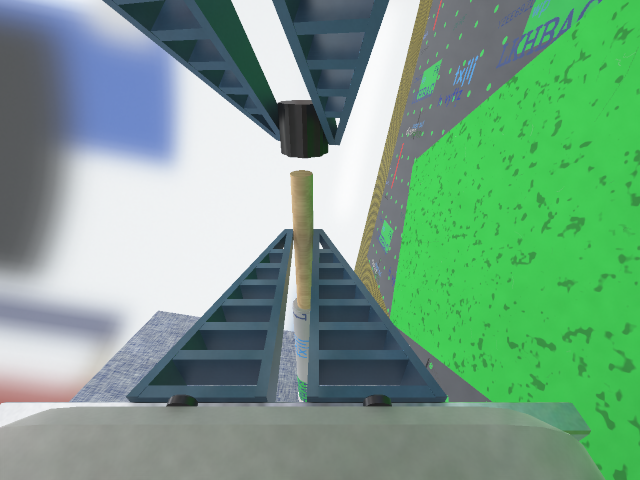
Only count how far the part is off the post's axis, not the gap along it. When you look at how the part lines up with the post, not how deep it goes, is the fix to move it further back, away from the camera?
Yes

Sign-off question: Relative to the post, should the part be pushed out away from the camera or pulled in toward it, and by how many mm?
Out away from the camera, 2.3 mm

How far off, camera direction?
2.3 mm too close to the camera.

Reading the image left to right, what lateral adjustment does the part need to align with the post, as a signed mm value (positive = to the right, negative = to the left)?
-1.5 mm

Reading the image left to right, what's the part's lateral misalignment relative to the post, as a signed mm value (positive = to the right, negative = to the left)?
+1.5 mm
